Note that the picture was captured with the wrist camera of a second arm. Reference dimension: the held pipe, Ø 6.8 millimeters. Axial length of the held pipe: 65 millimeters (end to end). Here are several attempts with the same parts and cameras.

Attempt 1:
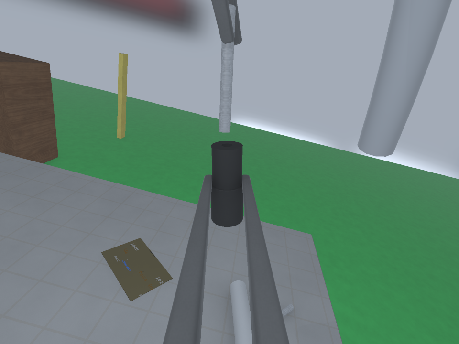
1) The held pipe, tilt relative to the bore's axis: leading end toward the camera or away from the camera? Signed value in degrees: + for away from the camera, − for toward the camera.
-6

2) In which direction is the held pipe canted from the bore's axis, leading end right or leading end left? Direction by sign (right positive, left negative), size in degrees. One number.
-2

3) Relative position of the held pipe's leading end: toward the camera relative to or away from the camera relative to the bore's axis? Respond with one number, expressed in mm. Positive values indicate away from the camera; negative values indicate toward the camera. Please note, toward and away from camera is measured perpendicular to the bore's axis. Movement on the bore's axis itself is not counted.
-3
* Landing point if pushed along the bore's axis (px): [224, 146]
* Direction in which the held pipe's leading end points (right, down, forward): [-0.04, 0.95, 0.29]
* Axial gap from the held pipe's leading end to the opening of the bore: 9 mm

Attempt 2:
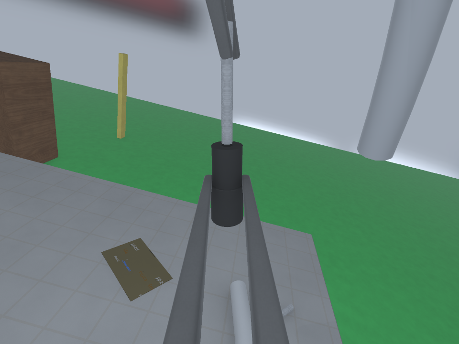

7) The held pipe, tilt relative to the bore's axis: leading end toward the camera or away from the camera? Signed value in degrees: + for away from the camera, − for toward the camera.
0

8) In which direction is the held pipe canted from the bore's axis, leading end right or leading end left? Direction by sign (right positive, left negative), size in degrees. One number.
0

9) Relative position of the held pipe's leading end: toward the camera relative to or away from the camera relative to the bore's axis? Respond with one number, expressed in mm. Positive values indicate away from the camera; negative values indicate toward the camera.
0
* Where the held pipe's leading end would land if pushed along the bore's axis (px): [227, 145]
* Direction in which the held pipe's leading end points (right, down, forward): [0.00, 0.92, 0.40]
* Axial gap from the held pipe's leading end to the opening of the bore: 1 mm

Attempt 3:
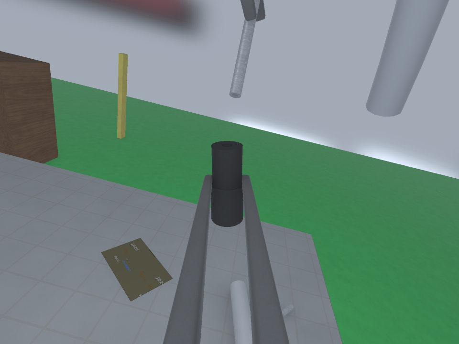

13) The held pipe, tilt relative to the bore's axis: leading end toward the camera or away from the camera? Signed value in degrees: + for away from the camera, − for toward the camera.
-30

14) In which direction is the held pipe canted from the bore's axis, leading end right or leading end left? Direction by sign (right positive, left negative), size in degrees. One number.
-11

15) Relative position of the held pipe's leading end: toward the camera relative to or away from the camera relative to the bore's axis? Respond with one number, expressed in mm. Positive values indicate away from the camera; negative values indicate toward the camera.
-2
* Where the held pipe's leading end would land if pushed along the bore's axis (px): [234, 146]
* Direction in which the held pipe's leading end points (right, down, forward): [-0.19, 0.97, -0.11]
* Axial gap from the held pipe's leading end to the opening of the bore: 30 mm

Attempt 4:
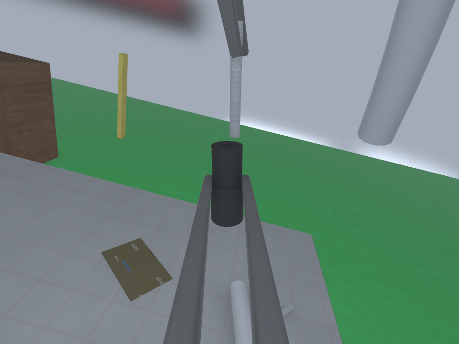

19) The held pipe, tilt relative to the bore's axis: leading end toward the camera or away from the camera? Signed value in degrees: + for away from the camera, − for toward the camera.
5

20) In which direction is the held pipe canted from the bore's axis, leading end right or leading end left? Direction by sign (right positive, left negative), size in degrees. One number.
0

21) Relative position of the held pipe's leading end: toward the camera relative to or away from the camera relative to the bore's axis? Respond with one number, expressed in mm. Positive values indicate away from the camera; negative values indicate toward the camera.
12
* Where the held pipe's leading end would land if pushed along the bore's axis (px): [234, 140]
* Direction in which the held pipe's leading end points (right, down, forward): [-0.01, 0.88, 0.47]
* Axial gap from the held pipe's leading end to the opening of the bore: 3 mm

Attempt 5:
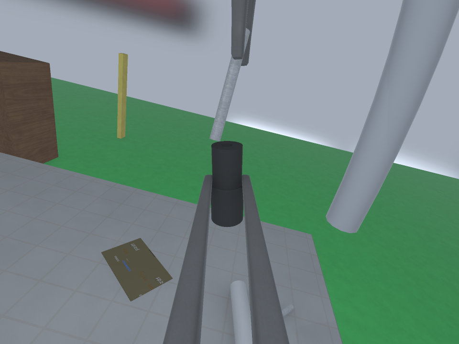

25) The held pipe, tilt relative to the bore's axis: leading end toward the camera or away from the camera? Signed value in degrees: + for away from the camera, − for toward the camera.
-13

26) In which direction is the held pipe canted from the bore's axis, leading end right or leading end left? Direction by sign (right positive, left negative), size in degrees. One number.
-16

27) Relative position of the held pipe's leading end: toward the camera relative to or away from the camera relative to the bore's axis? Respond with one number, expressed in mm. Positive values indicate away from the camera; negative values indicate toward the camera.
-1
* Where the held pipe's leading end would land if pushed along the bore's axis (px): [214, 145]
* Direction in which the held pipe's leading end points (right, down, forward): [-0.27, 0.95, 0.17]
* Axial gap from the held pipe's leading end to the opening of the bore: 4 mm

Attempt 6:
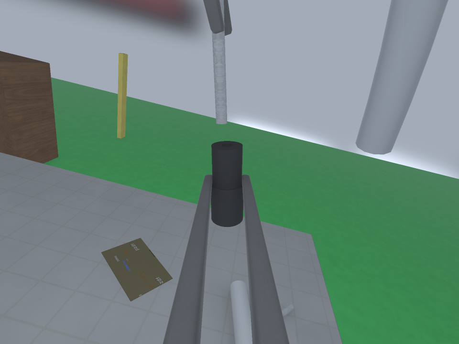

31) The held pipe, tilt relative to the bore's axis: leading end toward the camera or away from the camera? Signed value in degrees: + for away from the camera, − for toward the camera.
-1

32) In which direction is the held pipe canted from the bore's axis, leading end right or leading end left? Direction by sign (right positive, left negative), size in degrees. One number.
2

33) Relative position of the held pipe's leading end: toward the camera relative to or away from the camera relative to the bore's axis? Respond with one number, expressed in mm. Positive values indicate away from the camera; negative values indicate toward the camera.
1
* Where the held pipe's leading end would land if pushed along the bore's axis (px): [221, 144]
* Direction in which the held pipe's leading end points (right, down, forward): [0.03, 0.92, 0.39]
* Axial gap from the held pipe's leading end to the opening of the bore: 14 mm

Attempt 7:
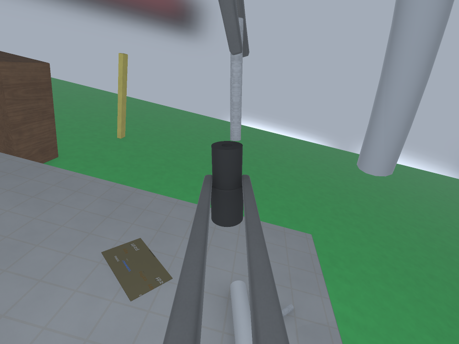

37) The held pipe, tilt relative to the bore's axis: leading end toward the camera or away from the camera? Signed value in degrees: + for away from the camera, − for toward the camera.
0

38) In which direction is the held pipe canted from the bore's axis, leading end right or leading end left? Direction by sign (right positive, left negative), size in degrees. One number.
0

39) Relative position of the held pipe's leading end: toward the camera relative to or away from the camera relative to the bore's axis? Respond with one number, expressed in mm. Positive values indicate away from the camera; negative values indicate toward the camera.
2
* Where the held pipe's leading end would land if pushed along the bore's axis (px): [235, 144]
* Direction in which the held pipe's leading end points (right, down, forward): [0.00, 0.92, 0.40]
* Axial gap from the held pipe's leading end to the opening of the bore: 3 mm
